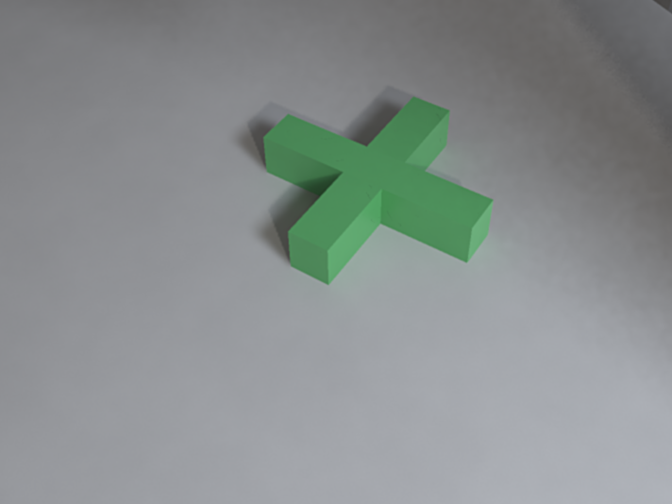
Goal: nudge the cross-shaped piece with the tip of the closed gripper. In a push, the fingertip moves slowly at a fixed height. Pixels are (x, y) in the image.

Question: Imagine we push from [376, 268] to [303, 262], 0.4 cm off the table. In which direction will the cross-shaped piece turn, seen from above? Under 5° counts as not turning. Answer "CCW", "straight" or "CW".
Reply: CW
